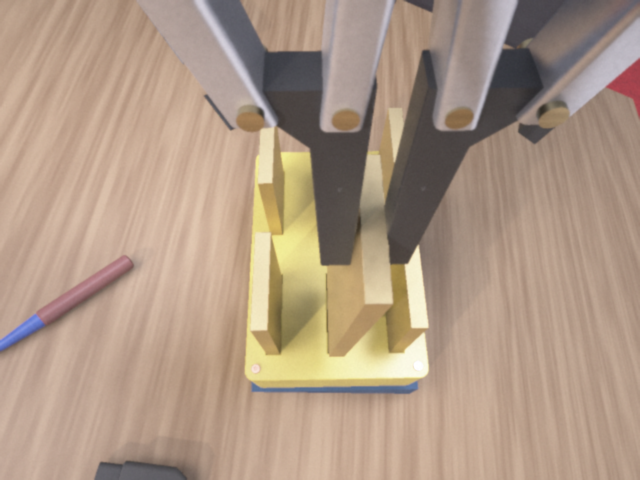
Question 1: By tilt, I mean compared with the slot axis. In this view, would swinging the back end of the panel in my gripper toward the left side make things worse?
No

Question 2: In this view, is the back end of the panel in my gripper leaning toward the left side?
No

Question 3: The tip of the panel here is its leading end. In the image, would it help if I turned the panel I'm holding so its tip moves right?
Yes

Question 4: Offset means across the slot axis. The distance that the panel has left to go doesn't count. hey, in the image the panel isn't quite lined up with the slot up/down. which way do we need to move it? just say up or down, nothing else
up
